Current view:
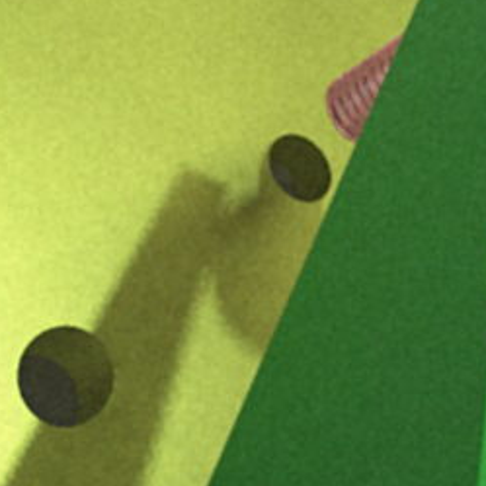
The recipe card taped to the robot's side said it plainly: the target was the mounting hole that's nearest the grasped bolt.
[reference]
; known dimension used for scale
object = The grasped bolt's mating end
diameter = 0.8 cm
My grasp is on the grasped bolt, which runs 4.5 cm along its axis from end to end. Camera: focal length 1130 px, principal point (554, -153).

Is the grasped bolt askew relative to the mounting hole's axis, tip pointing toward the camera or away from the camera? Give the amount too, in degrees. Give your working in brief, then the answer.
If it were straight, the grasped bolt would be seen about 49° from end-on
It's seen about 52° from end-on
Its back end leans 52 - 49 = 3° away from the camera, so its tip points toward the camera
Final answer: Toward, 3 degrees
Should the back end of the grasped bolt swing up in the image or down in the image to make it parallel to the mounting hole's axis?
Up
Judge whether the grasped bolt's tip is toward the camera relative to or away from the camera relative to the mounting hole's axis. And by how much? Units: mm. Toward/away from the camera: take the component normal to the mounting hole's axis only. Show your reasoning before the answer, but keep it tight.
Tip at (350, 112), mounting hole at (300, 167)
Gap along the axis ≈ 9.0 mm
Pushed straight in, it lands at (302, 153)
Its miss has a component of 10.6 px away from the camera
Scale that way ≈ 6.71 px/mm
Offset = 10.6 / 6.71 = 1.6 mm
Final answer: Away, 1.6 mm
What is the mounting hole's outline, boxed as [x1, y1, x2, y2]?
[268, 134, 331, 202]
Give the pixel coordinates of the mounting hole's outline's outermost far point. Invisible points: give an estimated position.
(321, 149)
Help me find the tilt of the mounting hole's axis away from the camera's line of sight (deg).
45 degrees
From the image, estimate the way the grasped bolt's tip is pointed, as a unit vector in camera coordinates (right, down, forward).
[-0.75, 0.54, 0.38]
